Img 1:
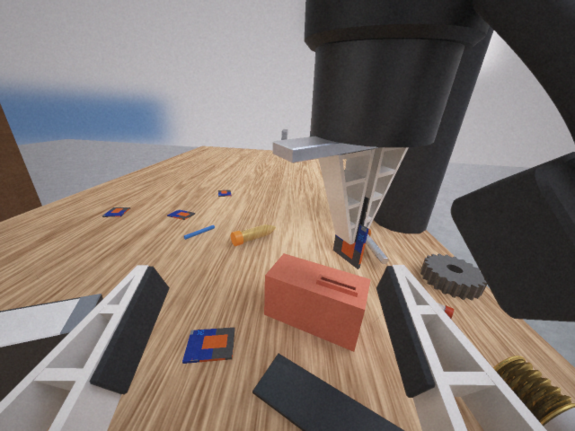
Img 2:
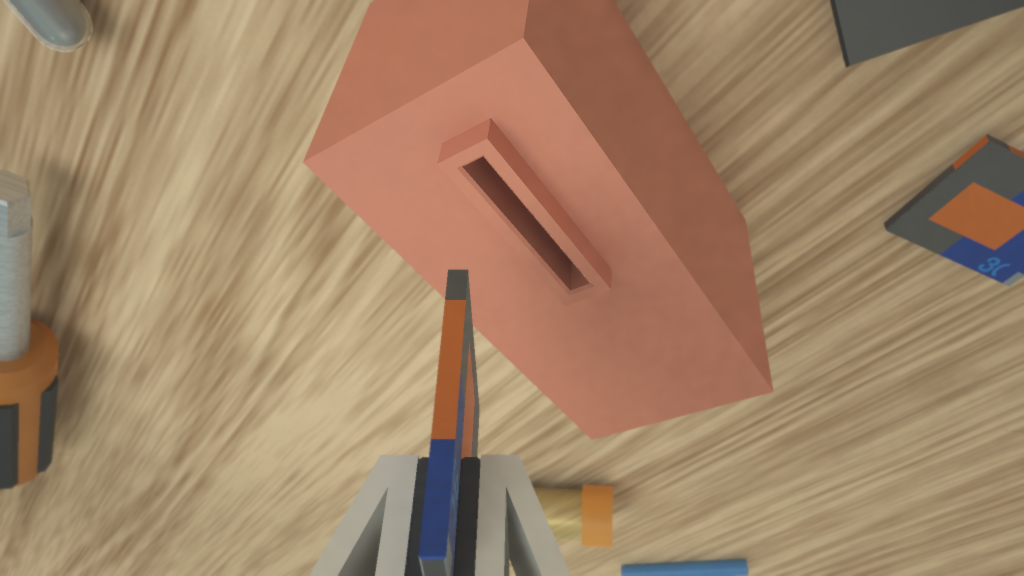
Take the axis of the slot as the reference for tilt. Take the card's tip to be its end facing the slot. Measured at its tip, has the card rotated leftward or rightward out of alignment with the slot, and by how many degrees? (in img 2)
Leftward, 4°
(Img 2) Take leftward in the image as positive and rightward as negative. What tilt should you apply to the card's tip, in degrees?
-4°
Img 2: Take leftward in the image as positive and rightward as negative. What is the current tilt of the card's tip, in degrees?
4°
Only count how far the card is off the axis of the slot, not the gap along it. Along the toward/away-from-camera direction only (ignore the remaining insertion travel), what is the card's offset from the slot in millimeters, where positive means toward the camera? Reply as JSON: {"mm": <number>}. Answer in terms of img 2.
{"mm": -2.7}
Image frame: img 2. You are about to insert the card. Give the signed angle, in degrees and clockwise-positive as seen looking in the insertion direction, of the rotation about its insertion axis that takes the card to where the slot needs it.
-33°
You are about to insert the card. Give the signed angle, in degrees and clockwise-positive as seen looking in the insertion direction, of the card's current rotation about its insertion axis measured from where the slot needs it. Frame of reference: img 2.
+33°
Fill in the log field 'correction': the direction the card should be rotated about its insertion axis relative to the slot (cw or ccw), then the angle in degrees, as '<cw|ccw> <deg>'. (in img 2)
ccw 33
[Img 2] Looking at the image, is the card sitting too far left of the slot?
Yes
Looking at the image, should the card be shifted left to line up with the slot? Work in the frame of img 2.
No
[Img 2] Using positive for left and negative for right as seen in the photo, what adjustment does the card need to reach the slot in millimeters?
-5.9 mm
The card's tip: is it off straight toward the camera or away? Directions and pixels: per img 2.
Away, by 4°.
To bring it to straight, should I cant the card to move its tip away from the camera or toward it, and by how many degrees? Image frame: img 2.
Tip toward the camera, 4°
